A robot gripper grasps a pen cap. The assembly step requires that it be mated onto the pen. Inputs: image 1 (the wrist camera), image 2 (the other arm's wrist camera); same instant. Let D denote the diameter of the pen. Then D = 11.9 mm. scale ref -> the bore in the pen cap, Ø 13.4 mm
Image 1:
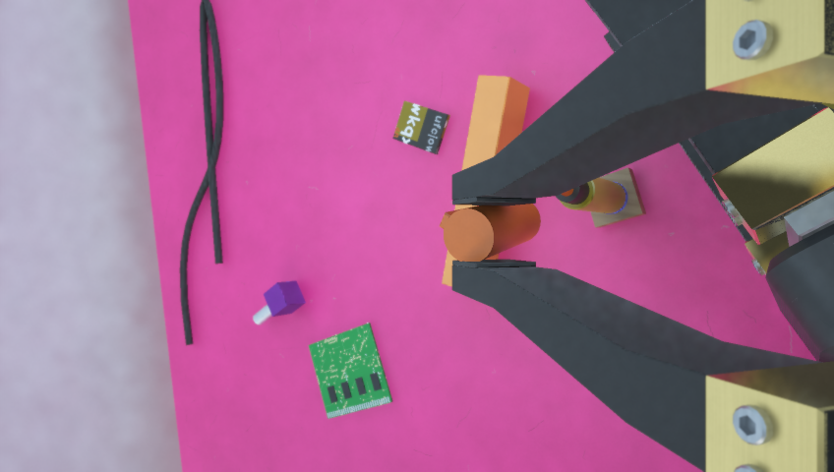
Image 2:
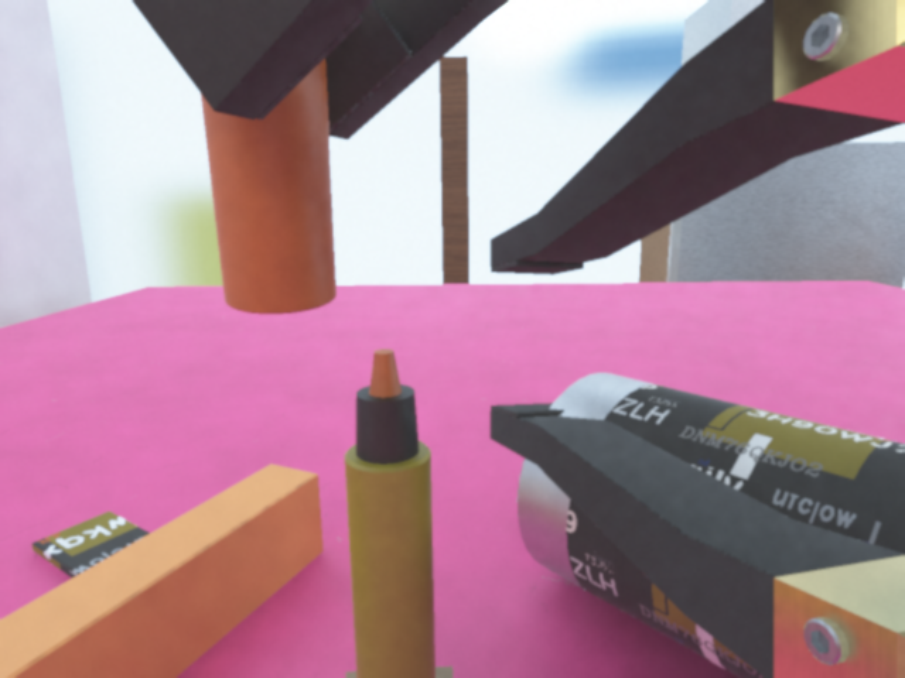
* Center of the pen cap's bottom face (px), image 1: (519, 220)
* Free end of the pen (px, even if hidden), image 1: (559, 187)
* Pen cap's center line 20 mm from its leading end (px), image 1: (500, 226)
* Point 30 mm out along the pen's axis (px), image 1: (530, 181)
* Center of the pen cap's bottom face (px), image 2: (282, 297)
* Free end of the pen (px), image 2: (383, 351)
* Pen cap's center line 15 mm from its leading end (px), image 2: (274, 202)
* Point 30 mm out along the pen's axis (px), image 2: (377, 179)
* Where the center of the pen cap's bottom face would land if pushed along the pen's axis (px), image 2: (287, 367)
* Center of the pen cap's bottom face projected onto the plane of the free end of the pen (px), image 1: (530, 220)
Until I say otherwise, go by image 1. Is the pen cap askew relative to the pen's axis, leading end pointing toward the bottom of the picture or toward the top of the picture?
Up
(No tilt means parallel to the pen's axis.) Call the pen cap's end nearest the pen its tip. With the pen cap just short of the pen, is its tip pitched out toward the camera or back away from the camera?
Back away from the camera
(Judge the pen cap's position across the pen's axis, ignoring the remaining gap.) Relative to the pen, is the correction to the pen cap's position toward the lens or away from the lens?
Toward the lens
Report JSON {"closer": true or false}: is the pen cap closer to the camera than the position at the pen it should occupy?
{"closer": false}
